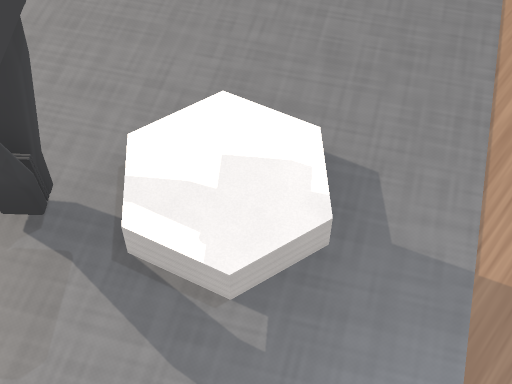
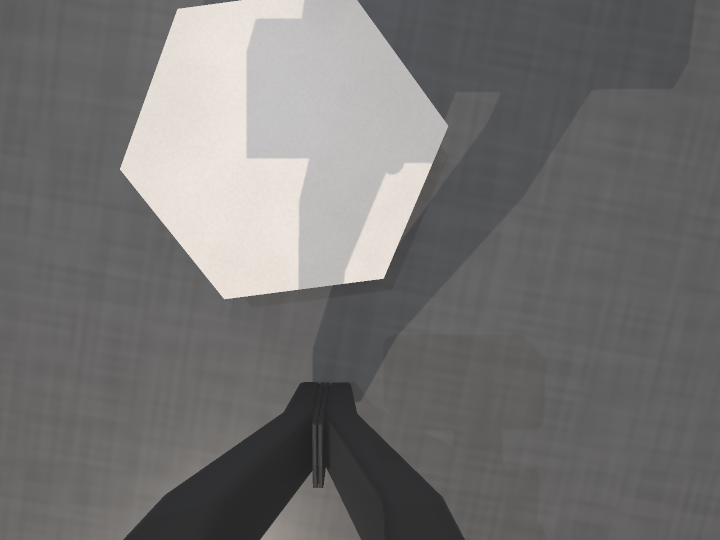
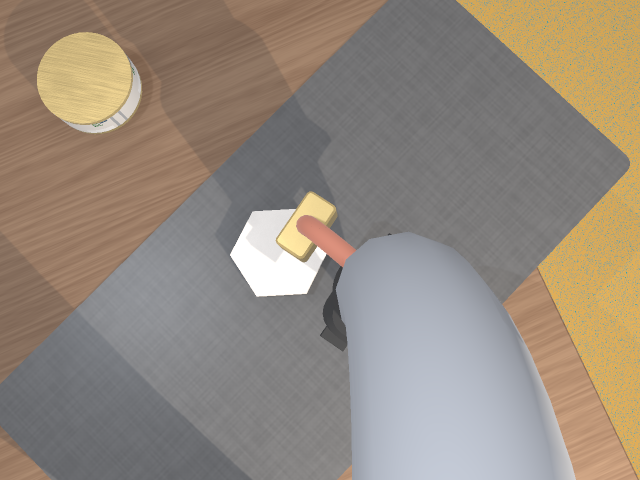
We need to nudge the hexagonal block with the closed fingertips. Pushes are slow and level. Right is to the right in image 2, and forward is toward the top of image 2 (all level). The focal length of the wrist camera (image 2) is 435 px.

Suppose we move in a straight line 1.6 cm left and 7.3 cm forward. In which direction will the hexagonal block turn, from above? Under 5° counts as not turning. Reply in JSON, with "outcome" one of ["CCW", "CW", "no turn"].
{"outcome": "CW"}

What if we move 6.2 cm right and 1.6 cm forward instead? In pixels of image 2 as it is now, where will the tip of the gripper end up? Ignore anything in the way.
[527, 359]

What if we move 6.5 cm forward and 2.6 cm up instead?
[314, 187]

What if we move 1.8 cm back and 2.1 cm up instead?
[319, 508]
